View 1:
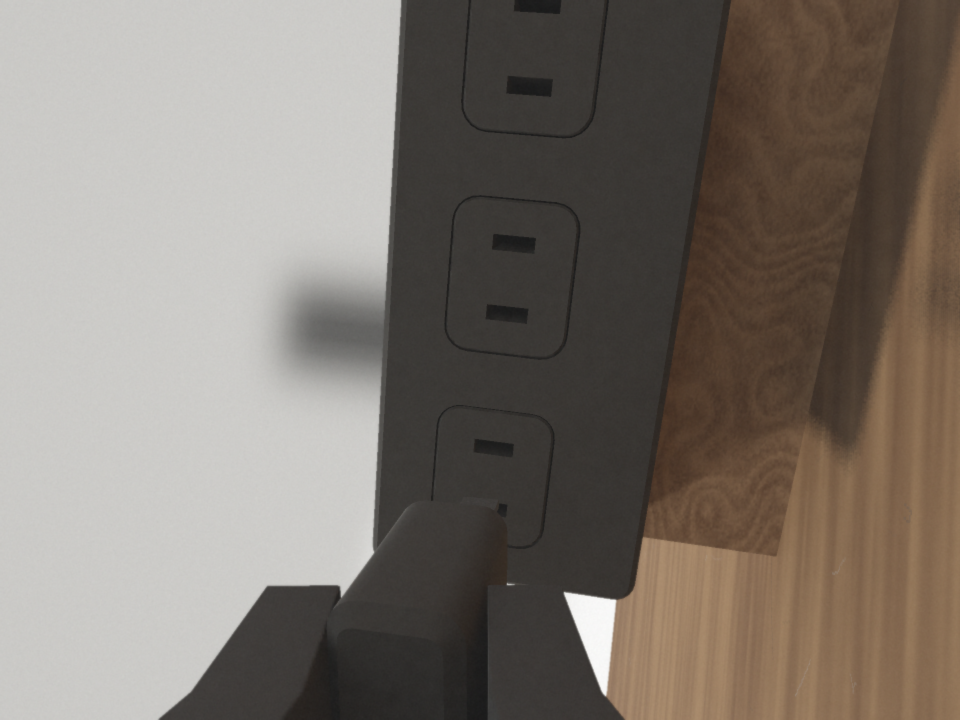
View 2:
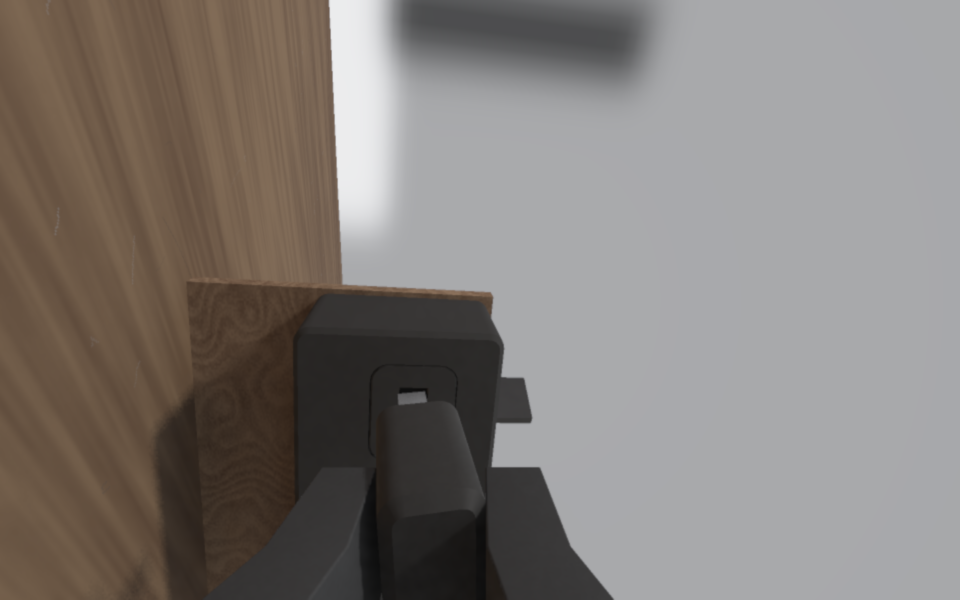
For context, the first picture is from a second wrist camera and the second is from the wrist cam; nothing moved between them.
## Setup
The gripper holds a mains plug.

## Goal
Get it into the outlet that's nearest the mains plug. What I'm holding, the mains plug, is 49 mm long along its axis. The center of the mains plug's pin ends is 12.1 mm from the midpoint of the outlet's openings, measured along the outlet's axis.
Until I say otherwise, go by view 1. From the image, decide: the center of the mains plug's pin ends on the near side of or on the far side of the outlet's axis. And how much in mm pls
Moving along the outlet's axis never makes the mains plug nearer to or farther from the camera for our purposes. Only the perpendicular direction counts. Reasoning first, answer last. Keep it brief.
View 1: tip at (481, 534), outlet at (490, 478)
View 2: tip at (412, 418), outlet at (412, 414)
Let g be the gap along the axis, d the offset away from view 1's camera, and s the offset to the right in view 1
s ≈ 1.3 mm
In view 1 it looks 9.9 mm out along the axis: 0.42 g + 0.91 d - 0.01 s = 9.9
In view 2 it looks 1.0 mm out along the axis: 0.48 g - 0.85 d - 0.2 s = 1.0
Solving: g = 12.1 mm, d = 5.3 mm
Answer: far side, 5.3 mm

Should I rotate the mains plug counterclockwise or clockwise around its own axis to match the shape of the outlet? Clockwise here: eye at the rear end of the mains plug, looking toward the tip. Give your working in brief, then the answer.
Across its tip, its midline runs from (464, 532) to (498, 535)
Matched to the outlet, that would run from (464, 531) to (498, 537)
So it's rolled about 5° counterclockwise
Answer: clockwise

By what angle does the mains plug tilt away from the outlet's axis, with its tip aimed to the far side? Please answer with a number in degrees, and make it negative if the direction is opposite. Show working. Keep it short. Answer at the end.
If it were straight, the mains plug would be seen about 29° from end-on
It's seen about 29° from end-on
Its rear end leans 29 - 29 = 0°
Answer: 0

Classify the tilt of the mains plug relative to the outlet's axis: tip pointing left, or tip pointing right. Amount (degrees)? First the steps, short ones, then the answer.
Tip at (481, 534)
30 mm back along its center line: (436, 635)
If it were straight, that would be at (451, 640)
The difference has a component of 15.6 px left
At about 7.34 px/mm, that's 15.6 / 7.34 = 2.1 mm
Its rear end leans asin(2.1 / 30) = 4° that way, so its tip points right
Answer: right, 4°
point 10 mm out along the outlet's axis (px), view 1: (483, 501)
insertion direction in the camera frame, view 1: [0.14, -0.24, 0.96]
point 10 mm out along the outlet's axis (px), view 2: (412, 434)
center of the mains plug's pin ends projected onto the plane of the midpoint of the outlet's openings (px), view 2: (412, 395)
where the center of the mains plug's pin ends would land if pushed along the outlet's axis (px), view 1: (489, 504)

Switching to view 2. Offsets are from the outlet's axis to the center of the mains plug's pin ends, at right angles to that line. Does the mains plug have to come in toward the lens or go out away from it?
out
